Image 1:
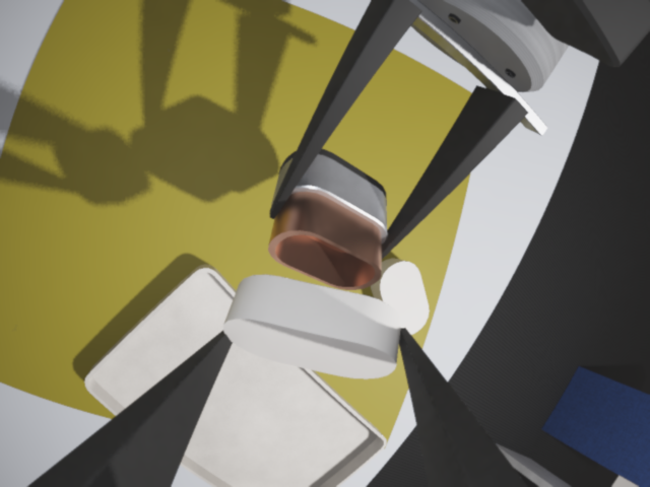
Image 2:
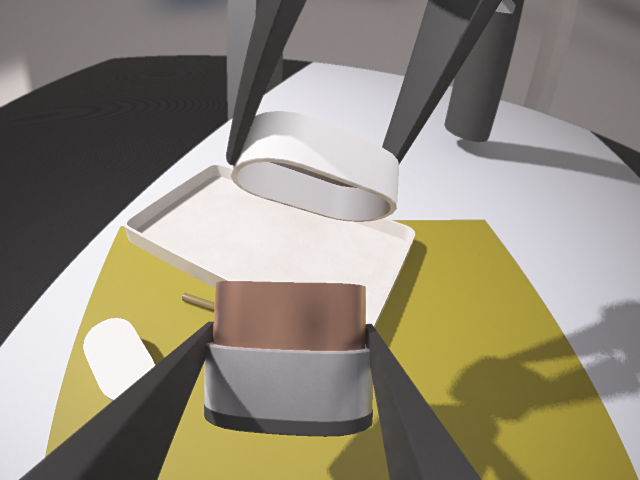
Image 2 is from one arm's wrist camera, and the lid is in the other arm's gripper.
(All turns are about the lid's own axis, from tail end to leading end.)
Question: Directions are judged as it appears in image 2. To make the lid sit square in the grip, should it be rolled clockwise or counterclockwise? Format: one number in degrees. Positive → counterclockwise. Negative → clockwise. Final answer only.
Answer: -8.6

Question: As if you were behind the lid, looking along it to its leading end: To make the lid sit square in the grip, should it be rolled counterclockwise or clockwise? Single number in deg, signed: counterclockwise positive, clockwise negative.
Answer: 8.6
